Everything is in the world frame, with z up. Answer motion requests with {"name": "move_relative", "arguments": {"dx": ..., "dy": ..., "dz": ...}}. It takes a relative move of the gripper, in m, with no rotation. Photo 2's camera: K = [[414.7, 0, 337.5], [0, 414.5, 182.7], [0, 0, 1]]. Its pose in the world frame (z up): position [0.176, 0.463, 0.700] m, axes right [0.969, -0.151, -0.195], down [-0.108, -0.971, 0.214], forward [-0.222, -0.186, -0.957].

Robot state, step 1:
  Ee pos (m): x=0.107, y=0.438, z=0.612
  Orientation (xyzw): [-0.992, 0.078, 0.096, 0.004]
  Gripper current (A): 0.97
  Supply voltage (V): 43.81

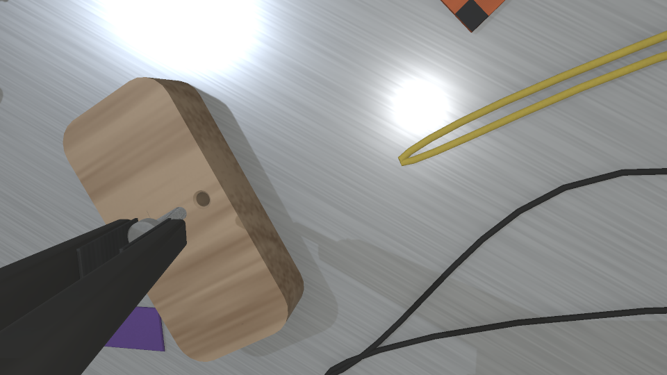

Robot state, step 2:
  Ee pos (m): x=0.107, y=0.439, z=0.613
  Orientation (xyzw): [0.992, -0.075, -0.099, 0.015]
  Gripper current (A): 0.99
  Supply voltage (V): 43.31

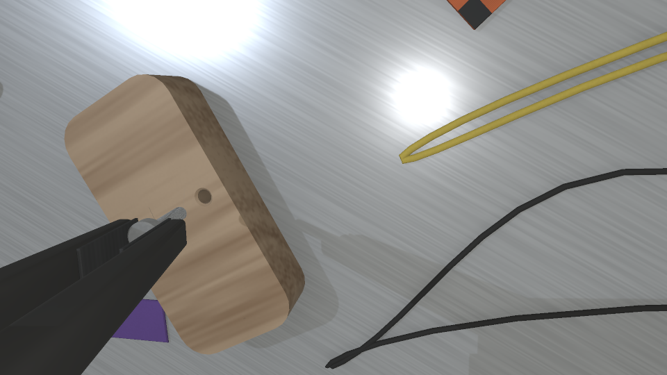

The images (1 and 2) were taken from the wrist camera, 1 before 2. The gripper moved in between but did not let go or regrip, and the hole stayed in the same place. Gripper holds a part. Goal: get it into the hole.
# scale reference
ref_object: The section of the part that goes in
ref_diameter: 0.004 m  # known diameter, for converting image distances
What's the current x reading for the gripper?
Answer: 0.107 m
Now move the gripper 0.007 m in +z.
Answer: {"name": "move_relative", "arguments": {"dx": 0.000, "dy": 0.000, "dz": 0.007}}
